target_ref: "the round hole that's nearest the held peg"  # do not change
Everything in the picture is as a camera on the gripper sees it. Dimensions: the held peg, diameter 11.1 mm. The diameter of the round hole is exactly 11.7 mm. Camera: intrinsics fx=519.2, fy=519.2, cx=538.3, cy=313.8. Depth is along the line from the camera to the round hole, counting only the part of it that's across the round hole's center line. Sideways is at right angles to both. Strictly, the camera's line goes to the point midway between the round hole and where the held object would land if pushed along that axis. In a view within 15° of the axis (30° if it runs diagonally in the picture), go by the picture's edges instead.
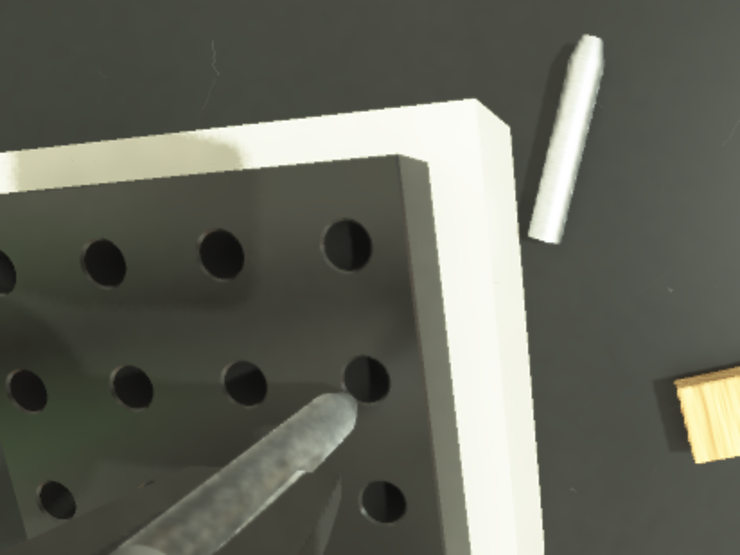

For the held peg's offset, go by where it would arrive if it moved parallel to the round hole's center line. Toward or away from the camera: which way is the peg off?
Away from the camera
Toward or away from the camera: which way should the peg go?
Toward the camera
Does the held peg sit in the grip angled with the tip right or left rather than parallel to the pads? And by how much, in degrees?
0 degrees
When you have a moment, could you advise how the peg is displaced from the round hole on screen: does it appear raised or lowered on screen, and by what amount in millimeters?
Lowered, 2 mm
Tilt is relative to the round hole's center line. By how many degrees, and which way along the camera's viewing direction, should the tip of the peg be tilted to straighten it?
5° toward the camera
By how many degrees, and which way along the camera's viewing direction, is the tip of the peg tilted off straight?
5° away from the camera
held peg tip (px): (343, 406)
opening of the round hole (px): (365, 380)
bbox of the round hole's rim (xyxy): [342, 357, 388, 403]
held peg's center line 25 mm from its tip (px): (291, 452)
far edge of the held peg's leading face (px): (332, 413)
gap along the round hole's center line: 2 mm
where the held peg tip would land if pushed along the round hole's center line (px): (346, 403)
